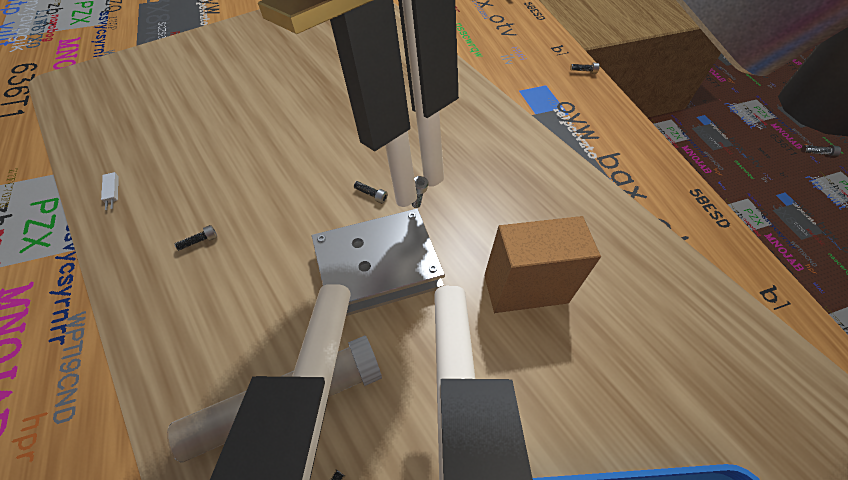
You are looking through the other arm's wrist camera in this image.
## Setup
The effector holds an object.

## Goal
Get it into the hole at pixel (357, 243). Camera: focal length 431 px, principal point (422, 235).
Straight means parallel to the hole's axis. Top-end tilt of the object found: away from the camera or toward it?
The top end is tilted 7° toward the camera.
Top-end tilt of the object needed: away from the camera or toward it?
The top end needs tilting 7° away from the camera.
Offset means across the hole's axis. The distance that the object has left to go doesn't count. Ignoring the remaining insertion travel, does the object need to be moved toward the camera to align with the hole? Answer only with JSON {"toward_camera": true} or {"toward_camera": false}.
{"toward_camera": true}
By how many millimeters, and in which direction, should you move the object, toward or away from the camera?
18.5 mm toward the camera
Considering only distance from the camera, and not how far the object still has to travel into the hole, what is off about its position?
It is too far from the camera
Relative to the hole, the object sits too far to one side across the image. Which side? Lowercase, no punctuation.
right
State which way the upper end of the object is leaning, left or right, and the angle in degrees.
Right, 5 degrees
